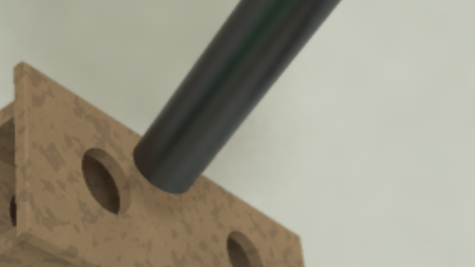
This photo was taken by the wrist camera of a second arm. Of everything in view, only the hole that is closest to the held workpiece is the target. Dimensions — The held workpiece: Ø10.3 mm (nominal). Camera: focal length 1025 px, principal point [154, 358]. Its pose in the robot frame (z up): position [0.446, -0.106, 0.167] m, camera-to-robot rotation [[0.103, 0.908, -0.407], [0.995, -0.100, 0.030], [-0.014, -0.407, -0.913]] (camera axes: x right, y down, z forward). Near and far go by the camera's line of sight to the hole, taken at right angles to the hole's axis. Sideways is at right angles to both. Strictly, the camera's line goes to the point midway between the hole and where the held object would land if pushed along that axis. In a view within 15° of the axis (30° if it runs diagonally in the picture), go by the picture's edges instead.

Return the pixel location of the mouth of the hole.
[107, 181]
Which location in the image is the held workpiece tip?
[162, 167]
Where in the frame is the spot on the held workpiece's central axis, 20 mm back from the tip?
[237, 69]
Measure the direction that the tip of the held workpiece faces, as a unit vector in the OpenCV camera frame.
[-0.50, 0.54, 0.68]
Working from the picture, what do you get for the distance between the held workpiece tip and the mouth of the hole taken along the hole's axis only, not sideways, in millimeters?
9.5 mm
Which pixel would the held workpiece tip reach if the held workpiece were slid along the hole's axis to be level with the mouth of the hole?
[115, 193]
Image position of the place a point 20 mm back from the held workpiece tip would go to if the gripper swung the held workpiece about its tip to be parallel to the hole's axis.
[273, 105]
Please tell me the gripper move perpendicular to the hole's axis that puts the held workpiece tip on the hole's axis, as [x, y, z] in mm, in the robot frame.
[-1.5, -1.1, 1.4]
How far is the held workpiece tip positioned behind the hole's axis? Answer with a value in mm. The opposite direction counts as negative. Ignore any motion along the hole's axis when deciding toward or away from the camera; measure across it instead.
0.4
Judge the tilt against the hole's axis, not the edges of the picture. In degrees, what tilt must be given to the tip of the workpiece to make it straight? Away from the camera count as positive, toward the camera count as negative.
-7°
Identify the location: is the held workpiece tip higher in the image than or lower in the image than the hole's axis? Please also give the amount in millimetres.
lower, 2.3 mm
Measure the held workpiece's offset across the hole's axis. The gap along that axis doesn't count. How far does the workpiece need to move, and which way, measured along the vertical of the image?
2.3 mm toward the top
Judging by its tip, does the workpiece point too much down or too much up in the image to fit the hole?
down
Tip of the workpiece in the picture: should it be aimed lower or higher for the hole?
higher
